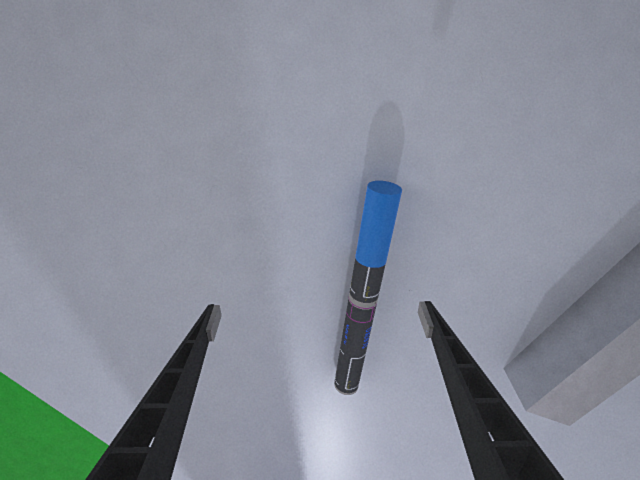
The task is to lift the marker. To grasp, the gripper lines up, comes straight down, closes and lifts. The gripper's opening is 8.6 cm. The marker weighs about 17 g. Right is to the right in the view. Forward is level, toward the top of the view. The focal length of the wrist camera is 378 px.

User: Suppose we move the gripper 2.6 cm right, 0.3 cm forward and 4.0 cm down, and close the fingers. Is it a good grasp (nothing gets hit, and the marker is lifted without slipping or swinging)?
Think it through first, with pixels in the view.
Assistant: Open fingertips: [286, 253] and [451, 250]
Their height above the table: 0.5 cm
Way in: clear.
The fingers overlap it by 1.1 cm from their tips.
Width at the pads: 1.6 cm
Once gripped, the pads press on it head-on.
Weight: about 17 g
Center of mass: [362, 302], 3.1 cm horizontally from the middle of where it's gripped
The pads can hold that.
Answer: Yes

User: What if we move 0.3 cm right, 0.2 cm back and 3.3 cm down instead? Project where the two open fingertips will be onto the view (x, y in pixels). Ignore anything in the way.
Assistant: [241, 269] and [409, 266]

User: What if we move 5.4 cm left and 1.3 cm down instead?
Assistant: [110, 292] and [296, 289]
